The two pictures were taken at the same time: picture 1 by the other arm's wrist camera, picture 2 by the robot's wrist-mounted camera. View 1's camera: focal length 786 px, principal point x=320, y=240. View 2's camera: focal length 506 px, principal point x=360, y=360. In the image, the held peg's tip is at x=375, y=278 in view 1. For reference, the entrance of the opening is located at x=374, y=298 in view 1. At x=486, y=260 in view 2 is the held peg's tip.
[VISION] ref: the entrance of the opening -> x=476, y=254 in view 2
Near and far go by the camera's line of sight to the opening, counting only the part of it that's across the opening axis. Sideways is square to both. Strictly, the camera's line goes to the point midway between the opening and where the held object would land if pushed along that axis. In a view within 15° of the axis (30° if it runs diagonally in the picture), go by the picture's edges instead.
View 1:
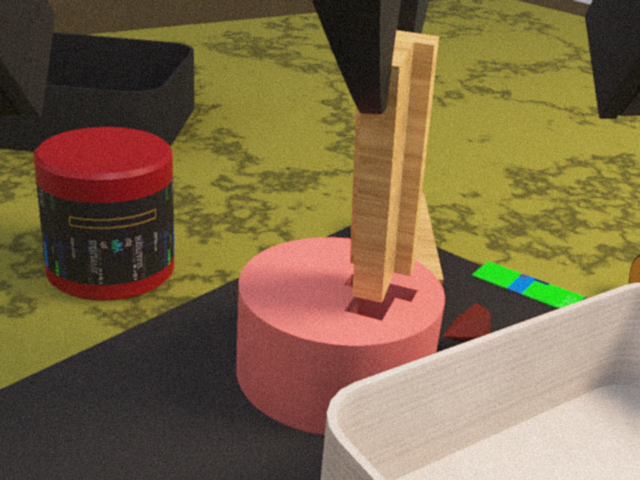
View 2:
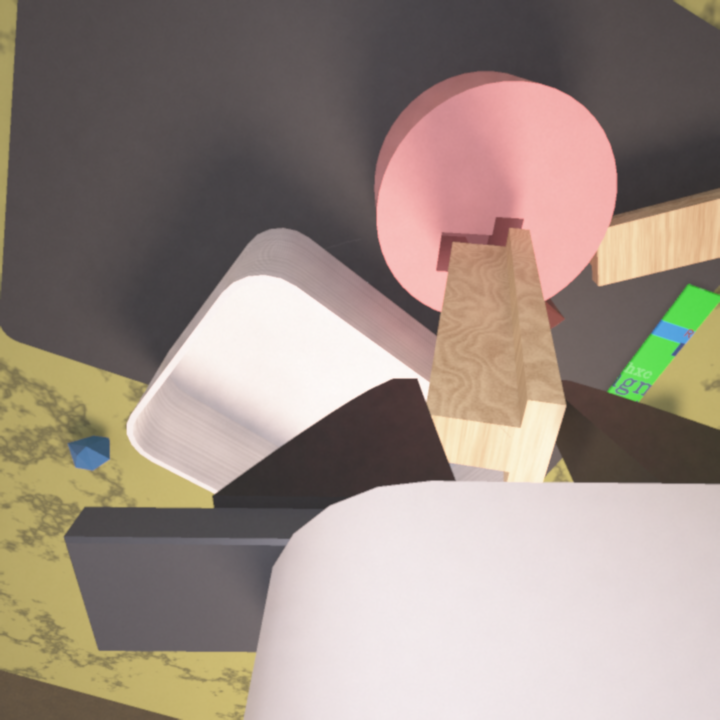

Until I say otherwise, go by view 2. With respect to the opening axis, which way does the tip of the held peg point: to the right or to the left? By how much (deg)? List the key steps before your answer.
Tip at x=486, y=260
50 mm back along its center line: x=485, y=331
If it were straight, that would be at x=524, y=334
The difference has a component of 33.6 px to the left
At about 3.94 px/mm, that's 33.6 / 3.94 = 8.5 mm
Its rear end leans asin(8.5 / 50) = 10° that way, so its tip points to the right
Answer: right, 10°

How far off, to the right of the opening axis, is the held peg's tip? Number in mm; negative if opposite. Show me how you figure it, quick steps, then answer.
Tip at x=486, y=260, opening at x=476, y=254
Gap along the axis ≈ 7.6 mm
Pushed straight in, it lands at x=481, y=252
Its miss has a component of 5.2 px to the right
Scale that way ≈ 2.92 px/mm
Offset = 5.2 / 2.92 = 1.8 mm
Answer: +1.8

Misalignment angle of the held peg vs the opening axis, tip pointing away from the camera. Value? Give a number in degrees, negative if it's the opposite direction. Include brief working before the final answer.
Tip at x=486, y=260
50 mm back along its center line: x=485, y=331
If it were straight, that would be at x=524, y=334
The difference has a component of 17.1 px nearer to the camera
At about 3.17 px/mm, that's 17.1 / 3.17 = 5.4 mm
Its rear end leans asin(5.4 / 50) = 6° that way, so its tip points further from the camera
Answer: +6
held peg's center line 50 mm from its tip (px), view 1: x=383, y=169
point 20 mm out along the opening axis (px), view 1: x=379, y=252
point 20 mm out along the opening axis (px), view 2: x=488, y=277
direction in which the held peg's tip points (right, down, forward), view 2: [0.21, -0.53, 0.82]
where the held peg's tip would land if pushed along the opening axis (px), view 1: x=373, y=295

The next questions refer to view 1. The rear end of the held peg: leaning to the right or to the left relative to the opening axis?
left

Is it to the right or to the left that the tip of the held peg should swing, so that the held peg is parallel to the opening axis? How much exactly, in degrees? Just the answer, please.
left, 2°

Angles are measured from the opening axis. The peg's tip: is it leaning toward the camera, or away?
away

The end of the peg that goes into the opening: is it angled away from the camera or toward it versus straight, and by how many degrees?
Away from the camera, 11°
